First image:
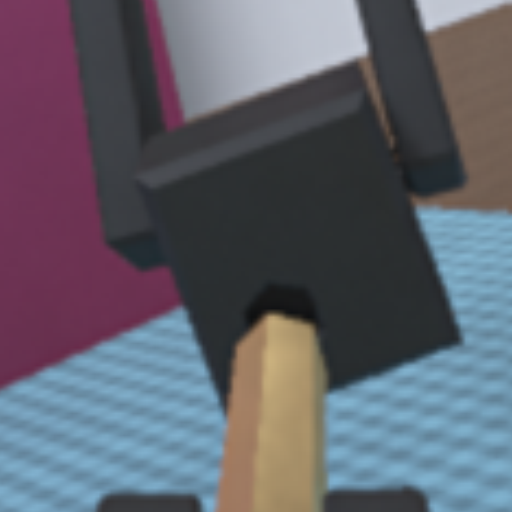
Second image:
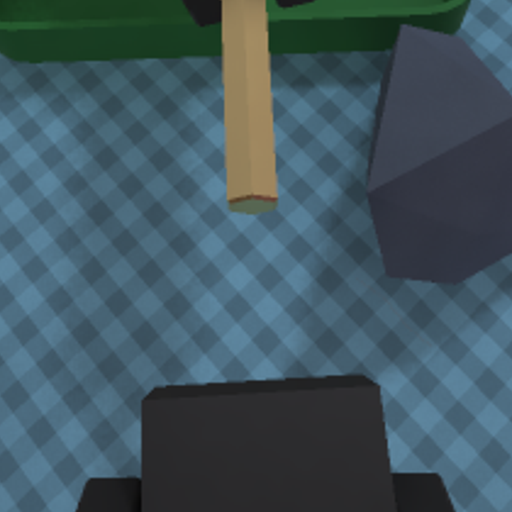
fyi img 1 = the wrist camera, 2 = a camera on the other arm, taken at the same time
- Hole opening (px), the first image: (283, 323)
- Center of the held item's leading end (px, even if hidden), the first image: (281, 356)
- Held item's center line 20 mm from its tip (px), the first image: (276, 443)
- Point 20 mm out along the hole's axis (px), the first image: (284, 390)
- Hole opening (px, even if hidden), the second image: (276, 398)
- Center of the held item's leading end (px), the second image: (252, 207)
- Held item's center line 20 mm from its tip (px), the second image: (247, 97)
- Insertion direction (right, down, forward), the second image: [0.07, 0.87, -0.50]
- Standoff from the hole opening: 28.5 mm
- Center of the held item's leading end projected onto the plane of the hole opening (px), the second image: (266, 393)
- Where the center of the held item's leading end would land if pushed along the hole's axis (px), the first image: (280, 265)
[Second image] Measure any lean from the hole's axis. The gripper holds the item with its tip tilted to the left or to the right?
The tip is tilted to the left.
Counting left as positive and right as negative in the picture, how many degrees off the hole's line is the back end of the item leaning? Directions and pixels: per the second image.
-2°
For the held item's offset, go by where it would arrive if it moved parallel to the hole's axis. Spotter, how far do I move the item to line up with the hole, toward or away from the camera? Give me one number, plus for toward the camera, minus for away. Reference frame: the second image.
-6.9 mm
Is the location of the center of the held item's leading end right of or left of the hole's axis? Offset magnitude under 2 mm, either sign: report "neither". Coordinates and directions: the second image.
neither
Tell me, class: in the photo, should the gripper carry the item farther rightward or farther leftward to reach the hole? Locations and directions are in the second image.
It should carry it farther rightward.
